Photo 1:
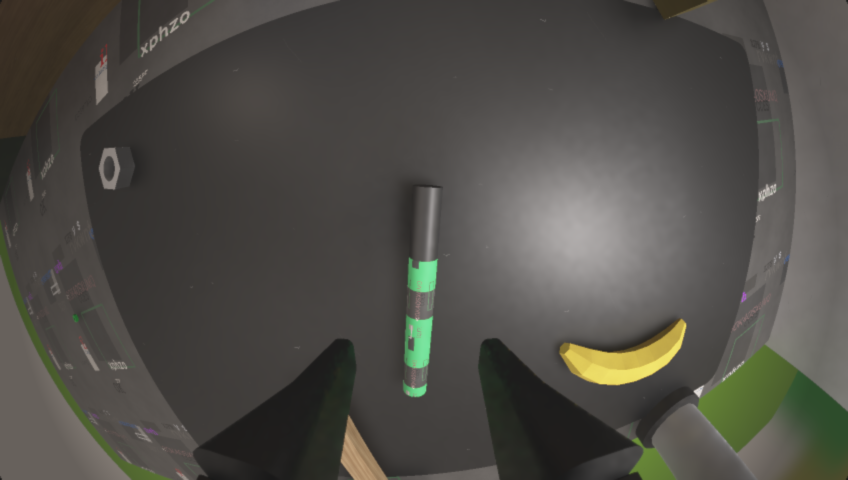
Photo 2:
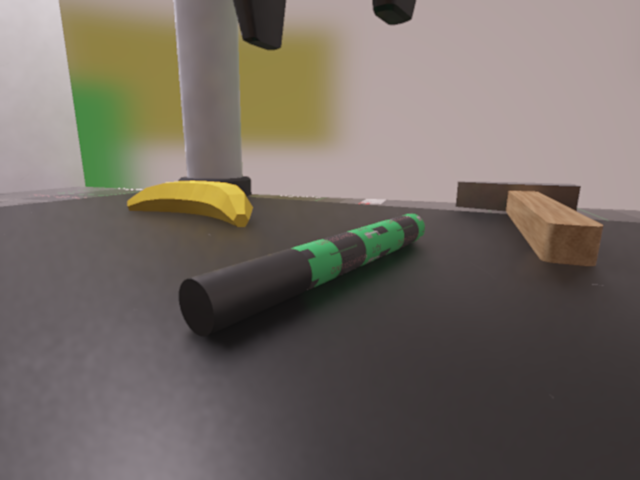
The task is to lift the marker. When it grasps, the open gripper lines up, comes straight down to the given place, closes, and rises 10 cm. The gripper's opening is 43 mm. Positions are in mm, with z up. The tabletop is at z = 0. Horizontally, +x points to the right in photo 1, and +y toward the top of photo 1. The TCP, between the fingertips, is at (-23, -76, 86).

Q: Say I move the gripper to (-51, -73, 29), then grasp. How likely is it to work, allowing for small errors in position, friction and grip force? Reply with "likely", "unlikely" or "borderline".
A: unlikely
